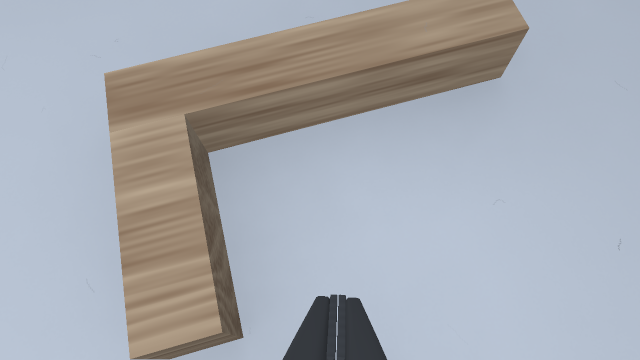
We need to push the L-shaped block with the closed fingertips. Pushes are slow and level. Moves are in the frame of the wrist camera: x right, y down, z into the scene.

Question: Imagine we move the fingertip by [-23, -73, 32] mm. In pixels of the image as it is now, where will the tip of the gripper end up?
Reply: [254, 35]

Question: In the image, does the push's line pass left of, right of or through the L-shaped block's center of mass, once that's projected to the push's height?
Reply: Through it

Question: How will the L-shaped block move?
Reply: It slides along with almost no turn.

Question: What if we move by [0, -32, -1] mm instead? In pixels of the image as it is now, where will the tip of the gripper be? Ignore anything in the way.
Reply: [337, 178]

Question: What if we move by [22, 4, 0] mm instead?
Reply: [438, 345]
